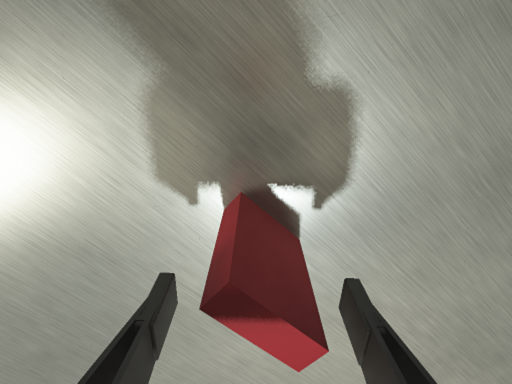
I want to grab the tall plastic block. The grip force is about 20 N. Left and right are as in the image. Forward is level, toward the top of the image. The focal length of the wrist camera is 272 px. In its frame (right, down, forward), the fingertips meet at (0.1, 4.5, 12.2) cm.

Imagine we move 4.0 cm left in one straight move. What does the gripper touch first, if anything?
The tall plastic block

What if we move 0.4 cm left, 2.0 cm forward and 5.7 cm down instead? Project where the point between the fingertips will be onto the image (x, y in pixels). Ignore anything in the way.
(252, 198)

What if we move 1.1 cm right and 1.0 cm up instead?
(284, 307)

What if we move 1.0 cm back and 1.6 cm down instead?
(258, 283)
